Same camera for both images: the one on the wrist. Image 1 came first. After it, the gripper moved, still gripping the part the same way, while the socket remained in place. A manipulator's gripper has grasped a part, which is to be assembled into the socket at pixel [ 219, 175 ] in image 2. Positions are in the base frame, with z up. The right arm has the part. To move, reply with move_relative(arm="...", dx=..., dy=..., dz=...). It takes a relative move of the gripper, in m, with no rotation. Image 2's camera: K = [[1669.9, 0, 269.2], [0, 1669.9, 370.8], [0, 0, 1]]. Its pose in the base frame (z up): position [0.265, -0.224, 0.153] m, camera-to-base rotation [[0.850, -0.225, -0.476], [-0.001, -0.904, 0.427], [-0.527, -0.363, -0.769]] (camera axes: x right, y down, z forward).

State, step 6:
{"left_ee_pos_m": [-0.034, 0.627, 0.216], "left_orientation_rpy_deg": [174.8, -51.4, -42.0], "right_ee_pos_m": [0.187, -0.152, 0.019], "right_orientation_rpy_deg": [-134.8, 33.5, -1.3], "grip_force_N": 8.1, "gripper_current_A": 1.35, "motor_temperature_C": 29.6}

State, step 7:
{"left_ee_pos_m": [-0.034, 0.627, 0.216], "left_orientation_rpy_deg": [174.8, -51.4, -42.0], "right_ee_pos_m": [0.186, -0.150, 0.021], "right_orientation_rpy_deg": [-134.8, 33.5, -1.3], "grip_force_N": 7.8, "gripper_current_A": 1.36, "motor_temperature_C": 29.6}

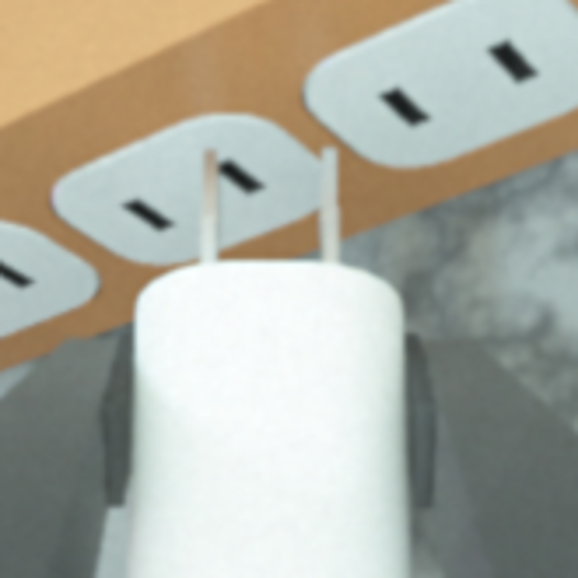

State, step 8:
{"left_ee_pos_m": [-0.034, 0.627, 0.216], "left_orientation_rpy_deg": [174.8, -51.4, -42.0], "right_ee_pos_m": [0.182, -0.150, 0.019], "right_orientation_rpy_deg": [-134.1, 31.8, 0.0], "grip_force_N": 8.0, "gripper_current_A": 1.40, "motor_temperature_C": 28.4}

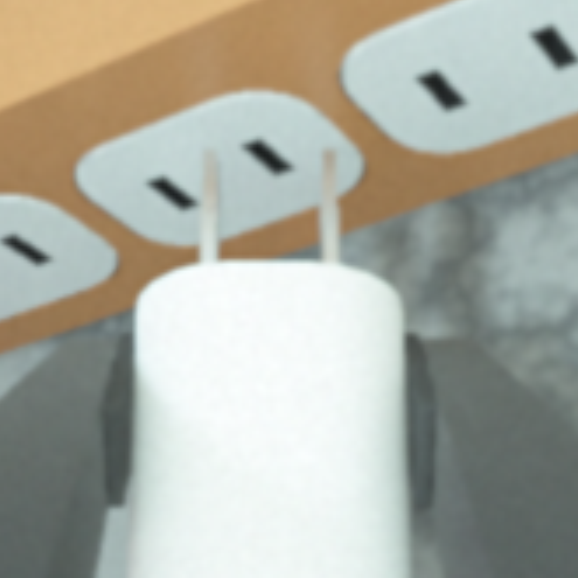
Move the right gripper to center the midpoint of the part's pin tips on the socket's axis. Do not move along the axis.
move_relative(arm="right", dx=-0.007, dy=0.000, dz=-0.001)
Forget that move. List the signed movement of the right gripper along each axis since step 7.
[-0.004, 0.000, -0.002]
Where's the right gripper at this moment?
[0.182, -0.150, 0.019]
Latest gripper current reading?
1.40 A
